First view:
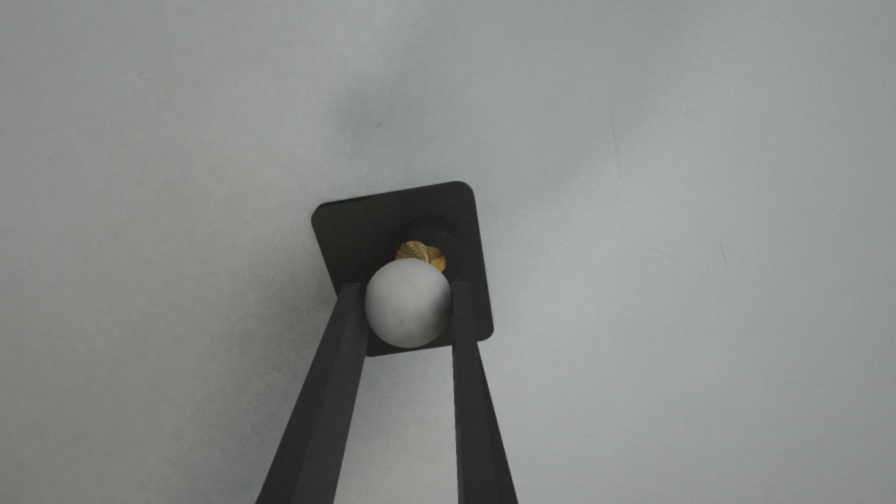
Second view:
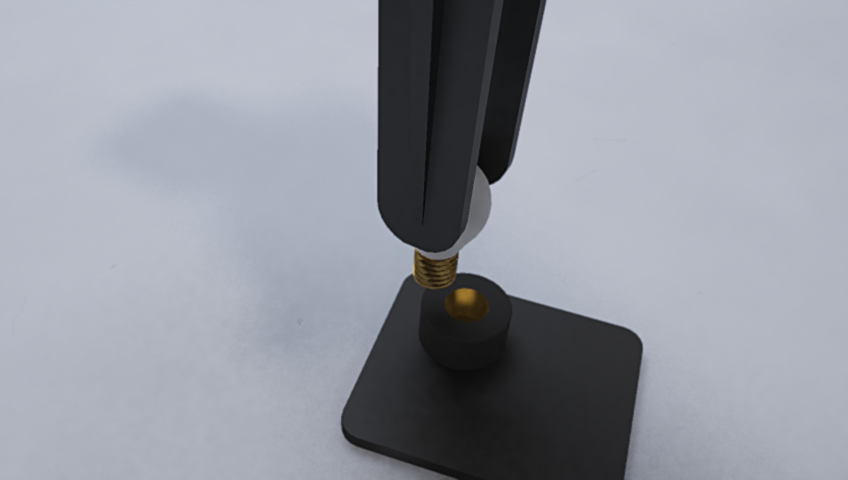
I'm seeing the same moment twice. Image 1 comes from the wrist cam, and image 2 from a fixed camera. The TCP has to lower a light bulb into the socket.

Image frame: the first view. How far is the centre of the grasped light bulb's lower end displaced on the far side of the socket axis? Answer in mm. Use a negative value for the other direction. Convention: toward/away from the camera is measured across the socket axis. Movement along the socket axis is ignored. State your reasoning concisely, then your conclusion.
The first view: leading end at (413, 256), socket at (429, 261)
The second view: leading end at (434, 274), socket at (466, 305)
Let g be the gap along the axis, d the offset away from the first view's camera, and s the offset to the right in the first view
s ≈ -5.5 mm
In the first view it looks -1.6 mm out along the axis: 0.49 g + 0.87 d + 0.03 s = -1.6
In the second view it looks 6.8 mm out along the axis: 0.66 g - 0.3 d + 0.69 s = 6.8
Solving: g = 12.2 mm, d = -8.5 mm
So: -8.5
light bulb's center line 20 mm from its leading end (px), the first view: (410, 289)
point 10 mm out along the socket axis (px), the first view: (428, 276)
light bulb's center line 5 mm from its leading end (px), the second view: (435, 261)
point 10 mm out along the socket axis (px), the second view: (470, 281)
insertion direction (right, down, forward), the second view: [-0.06, 0.71, 0.70]
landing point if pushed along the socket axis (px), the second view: (431, 303)
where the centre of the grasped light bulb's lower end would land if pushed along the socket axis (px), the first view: (415, 240)
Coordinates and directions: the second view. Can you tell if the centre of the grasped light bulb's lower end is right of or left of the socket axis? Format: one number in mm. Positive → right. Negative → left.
-10.0
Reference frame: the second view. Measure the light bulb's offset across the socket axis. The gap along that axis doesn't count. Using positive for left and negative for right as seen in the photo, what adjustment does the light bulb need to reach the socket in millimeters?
-10.0 mm
